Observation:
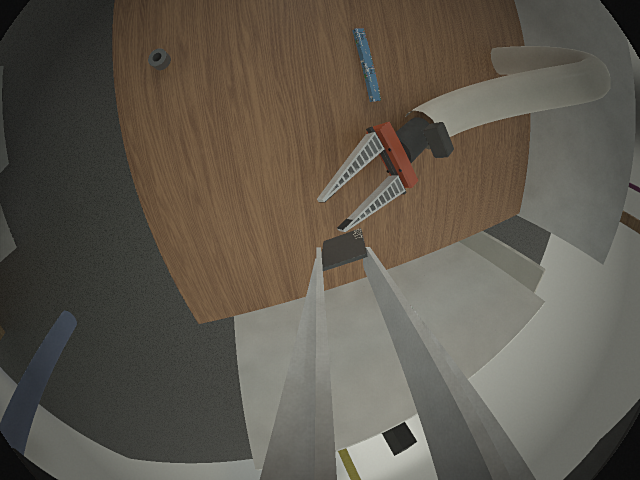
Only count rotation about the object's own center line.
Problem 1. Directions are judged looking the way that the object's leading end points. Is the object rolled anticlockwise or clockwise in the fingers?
Anticlockwise
